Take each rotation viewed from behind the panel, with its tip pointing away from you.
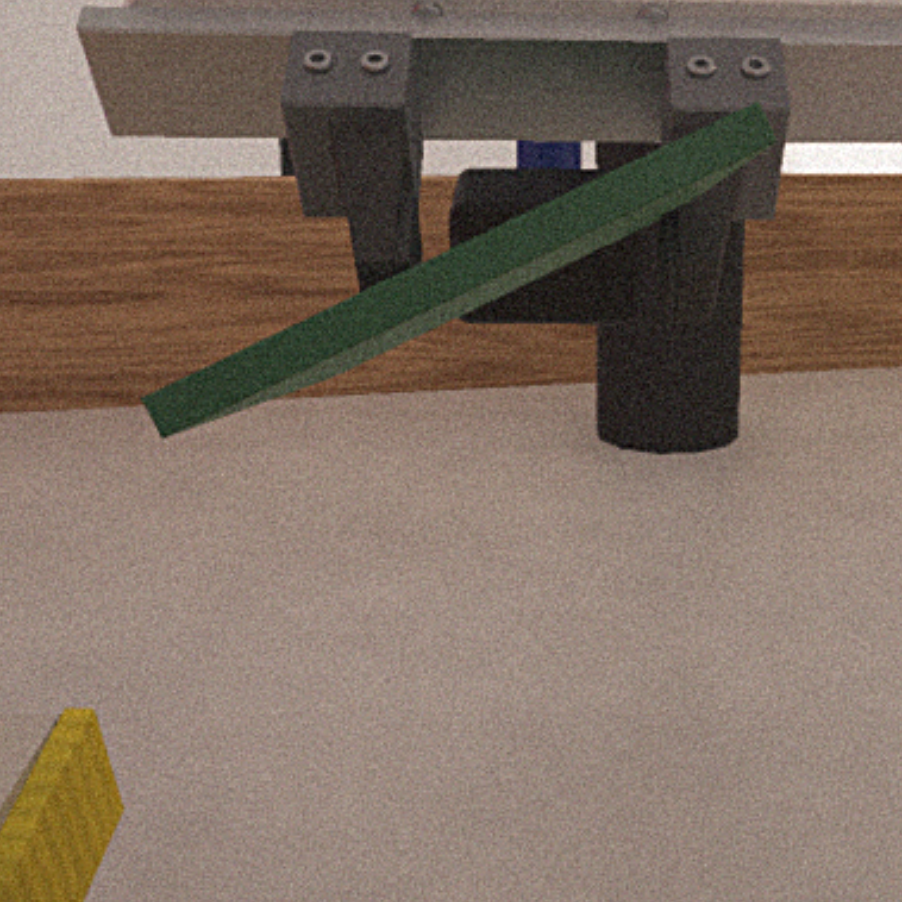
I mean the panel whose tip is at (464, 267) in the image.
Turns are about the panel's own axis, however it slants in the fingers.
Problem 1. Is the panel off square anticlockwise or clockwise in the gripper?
Clockwise
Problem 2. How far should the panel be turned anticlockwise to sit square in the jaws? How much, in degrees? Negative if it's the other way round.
25.9
